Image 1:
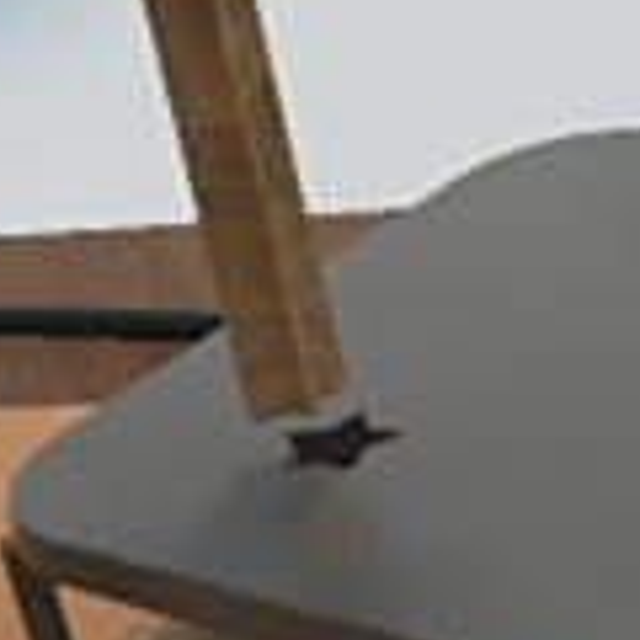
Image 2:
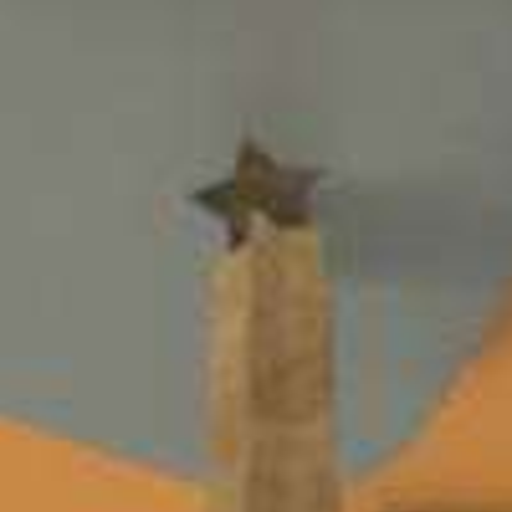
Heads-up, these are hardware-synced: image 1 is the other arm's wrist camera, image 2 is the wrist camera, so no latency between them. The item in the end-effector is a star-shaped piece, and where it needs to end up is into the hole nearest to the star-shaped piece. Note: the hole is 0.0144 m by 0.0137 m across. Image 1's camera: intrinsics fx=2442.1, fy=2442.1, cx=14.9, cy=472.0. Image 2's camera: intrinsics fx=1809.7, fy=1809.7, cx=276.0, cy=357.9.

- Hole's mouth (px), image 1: (334, 443)
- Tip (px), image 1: (293, 402)
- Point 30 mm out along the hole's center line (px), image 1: (272, 186)
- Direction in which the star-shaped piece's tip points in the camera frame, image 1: [0.27, 0.87, 0.41]
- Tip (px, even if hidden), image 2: (276, 256)
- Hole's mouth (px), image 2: (262, 203)
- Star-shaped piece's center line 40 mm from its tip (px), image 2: (277, 497)
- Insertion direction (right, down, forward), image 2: [0.00, -0.53, 0.84]
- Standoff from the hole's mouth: 5.9 mm
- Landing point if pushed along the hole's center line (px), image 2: (276, 228)
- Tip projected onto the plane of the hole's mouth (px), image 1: (305, 450)
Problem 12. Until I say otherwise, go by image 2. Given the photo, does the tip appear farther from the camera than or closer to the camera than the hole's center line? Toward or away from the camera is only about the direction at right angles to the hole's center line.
Farther
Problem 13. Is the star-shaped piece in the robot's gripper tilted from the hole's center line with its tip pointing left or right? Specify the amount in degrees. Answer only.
0°
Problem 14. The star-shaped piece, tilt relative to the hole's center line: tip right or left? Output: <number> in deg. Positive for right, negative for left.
0
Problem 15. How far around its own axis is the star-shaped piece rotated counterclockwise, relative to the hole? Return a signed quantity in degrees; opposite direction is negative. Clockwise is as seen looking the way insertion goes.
11
